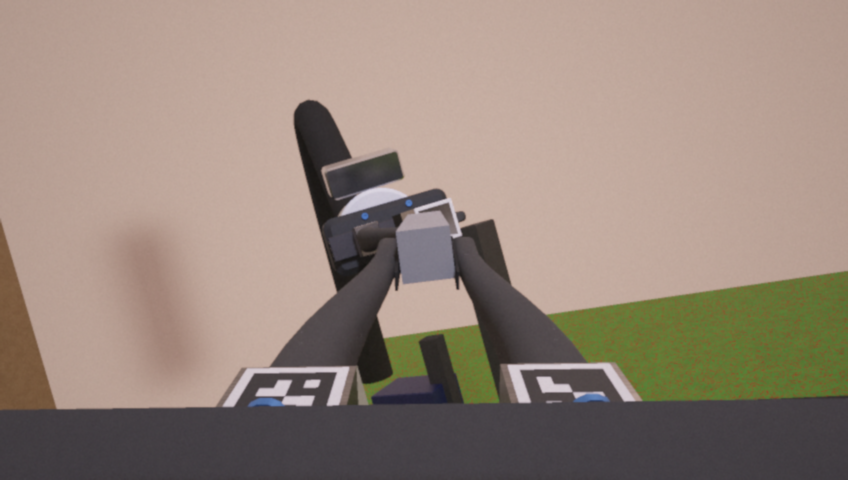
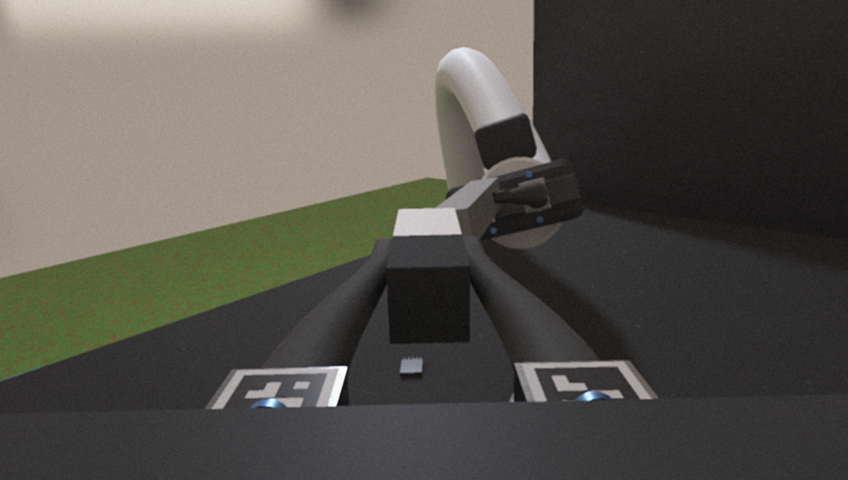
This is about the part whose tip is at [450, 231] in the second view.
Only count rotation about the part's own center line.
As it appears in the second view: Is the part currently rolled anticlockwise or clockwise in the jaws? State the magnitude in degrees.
Clockwise, 6°
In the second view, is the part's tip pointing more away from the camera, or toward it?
Toward
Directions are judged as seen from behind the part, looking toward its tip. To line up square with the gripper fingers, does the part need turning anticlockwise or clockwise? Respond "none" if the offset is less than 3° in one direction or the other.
Clockwise
